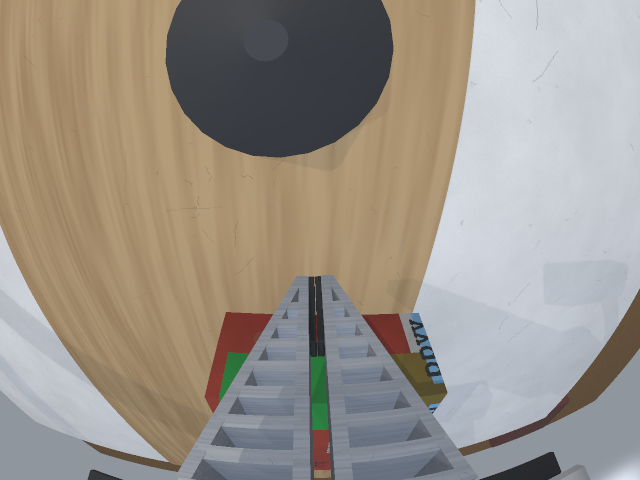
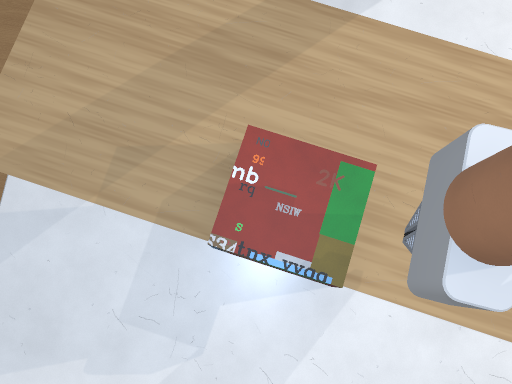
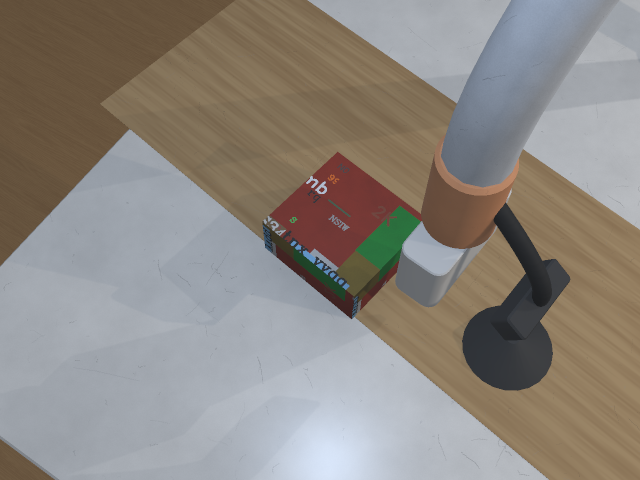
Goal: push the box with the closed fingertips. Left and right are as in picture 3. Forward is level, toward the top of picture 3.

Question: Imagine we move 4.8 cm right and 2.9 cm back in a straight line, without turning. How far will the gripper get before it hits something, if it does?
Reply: All the way
